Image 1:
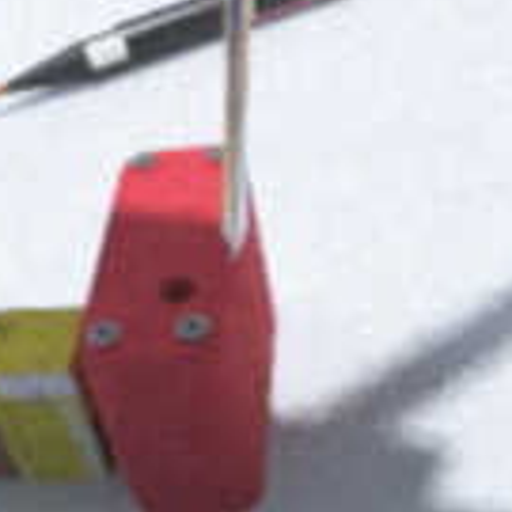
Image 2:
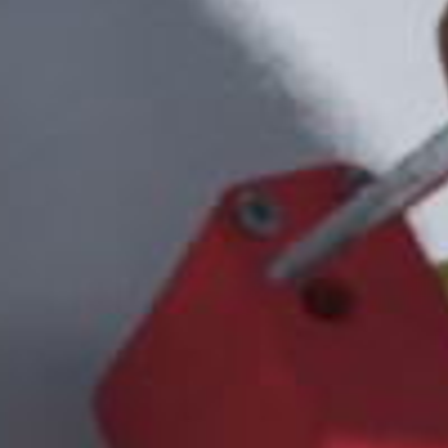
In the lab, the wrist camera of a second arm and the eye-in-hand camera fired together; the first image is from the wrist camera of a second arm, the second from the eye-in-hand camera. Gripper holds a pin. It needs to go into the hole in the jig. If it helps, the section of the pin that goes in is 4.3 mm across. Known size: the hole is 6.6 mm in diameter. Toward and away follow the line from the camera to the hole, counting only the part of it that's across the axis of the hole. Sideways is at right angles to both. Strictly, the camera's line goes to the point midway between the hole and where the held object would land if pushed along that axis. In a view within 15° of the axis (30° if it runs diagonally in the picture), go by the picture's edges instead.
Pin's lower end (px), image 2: [269, 285]
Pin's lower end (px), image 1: [232, 259]
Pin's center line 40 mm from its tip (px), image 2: [421, 173]
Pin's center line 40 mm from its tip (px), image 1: [237, 41]
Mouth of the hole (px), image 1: [177, 289]
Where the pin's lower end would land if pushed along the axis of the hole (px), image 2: [249, 313]
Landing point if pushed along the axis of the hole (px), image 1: [238, 284]

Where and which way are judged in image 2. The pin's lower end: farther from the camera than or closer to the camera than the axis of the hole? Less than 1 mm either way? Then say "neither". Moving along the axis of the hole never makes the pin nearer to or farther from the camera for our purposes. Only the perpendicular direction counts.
Closer

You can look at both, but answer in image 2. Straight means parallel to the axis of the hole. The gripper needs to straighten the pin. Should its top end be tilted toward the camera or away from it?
away

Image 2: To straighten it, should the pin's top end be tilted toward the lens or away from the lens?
Away from the lens, 16 degrees.
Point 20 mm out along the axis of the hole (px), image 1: [155, 203]
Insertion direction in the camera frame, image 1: [0.17, 0.77, 0.61]

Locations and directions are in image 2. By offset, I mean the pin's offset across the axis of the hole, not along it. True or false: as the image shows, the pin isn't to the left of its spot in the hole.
False

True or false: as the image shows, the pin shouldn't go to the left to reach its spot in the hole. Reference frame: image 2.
True
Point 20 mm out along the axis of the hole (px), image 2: [399, 197]
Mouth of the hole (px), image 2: [325, 295]

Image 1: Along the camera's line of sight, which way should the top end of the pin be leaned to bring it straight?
Toward the camera

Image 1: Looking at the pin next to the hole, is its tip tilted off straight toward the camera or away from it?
Its tip is tilted off toward the camera.
